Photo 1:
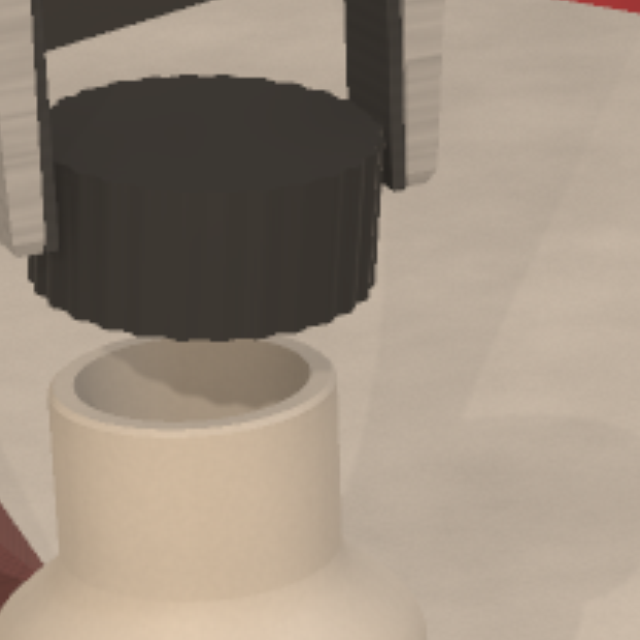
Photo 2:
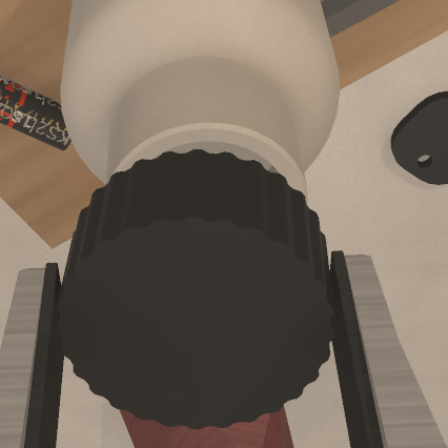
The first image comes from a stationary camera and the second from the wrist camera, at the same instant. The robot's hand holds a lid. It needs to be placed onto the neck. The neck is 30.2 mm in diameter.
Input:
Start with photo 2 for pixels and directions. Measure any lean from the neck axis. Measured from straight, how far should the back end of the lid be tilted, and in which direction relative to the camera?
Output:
4°, away from the camera
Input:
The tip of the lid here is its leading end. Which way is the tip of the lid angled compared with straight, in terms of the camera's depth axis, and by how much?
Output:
Away from the camera, 4°
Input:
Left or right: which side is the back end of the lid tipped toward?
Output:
Left
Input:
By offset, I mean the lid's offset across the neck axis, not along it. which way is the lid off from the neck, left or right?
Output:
left
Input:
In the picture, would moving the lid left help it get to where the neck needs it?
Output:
No
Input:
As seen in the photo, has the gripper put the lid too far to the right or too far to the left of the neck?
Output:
It has put it too far to the left.
